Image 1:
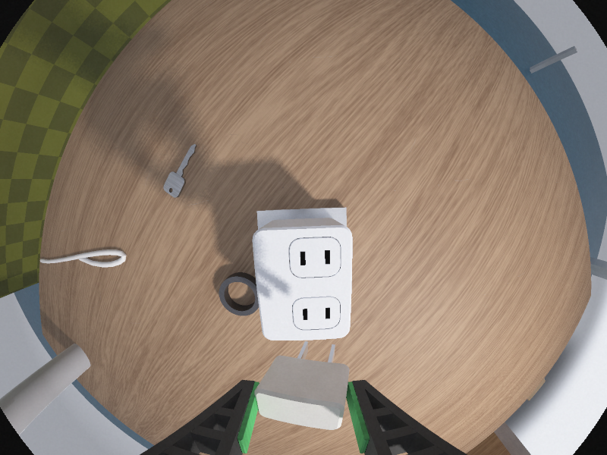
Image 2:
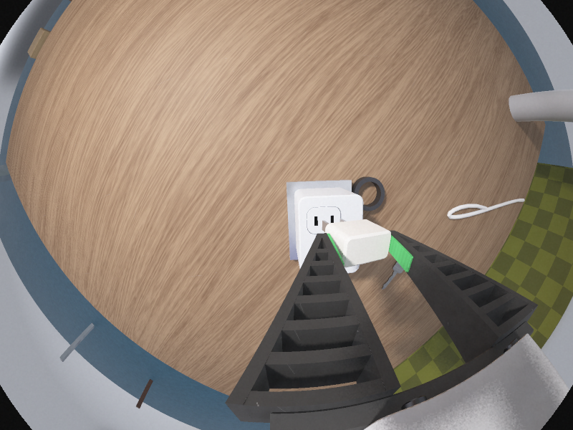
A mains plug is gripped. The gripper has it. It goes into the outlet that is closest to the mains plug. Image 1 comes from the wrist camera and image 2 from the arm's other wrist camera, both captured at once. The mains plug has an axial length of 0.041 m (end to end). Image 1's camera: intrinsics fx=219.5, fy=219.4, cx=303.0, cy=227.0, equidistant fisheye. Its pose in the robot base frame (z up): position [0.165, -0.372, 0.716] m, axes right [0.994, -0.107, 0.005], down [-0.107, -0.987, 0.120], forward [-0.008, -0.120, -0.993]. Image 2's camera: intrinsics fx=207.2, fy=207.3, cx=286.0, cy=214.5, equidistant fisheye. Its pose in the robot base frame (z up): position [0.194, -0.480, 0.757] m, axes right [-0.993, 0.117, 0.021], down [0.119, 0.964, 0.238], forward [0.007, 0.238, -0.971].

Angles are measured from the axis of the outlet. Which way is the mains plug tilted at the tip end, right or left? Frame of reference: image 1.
Right

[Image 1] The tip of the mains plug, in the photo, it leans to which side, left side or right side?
right
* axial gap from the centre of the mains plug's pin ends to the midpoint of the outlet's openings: 25.4 mm

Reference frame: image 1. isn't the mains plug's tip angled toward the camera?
no

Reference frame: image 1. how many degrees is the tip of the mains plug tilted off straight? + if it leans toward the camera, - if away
-4.2°
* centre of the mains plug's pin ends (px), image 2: (331, 224)
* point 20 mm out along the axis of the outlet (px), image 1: (319, 333)

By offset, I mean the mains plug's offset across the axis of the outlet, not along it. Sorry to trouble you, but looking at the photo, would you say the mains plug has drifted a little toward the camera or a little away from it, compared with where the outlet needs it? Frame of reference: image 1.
away

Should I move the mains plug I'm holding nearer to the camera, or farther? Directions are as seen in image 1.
I should move it nearer.

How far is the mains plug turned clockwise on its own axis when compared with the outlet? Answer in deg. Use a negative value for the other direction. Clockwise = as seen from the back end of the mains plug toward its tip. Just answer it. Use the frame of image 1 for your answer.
2.2
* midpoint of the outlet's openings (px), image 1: (316, 314)
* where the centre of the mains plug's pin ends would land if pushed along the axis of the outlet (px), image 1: (316, 320)
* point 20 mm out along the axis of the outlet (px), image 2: (329, 228)
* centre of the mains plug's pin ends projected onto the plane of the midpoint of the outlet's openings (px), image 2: (324, 214)
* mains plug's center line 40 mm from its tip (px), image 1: (297, 411)

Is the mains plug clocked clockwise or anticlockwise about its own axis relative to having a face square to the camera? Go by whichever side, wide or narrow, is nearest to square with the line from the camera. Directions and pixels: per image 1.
anticlockwise
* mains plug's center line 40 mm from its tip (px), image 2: (368, 248)
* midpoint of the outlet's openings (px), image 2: (324, 220)
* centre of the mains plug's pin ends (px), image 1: (319, 347)
